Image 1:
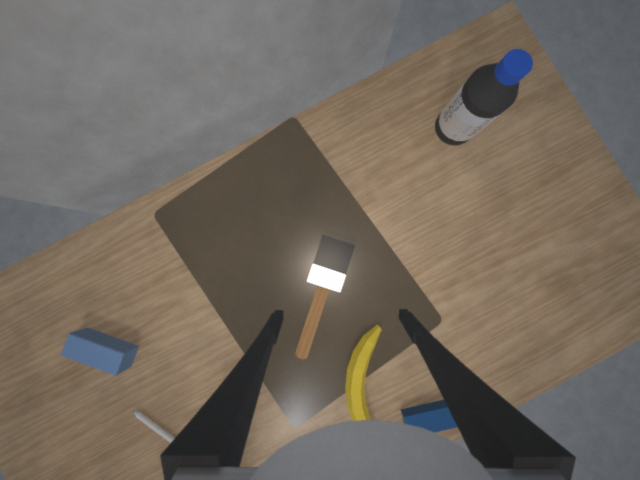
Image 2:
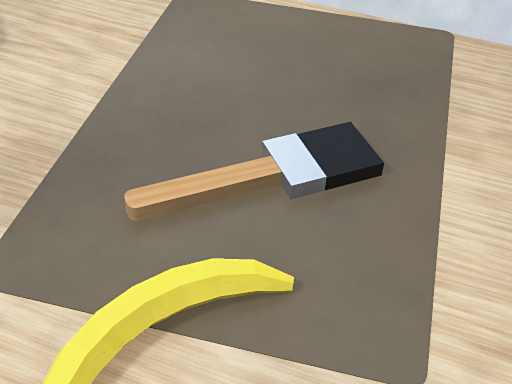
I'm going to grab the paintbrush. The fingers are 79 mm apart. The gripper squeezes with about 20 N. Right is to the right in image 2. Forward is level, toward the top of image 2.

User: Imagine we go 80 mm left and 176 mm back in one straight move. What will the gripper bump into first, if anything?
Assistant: Nothing
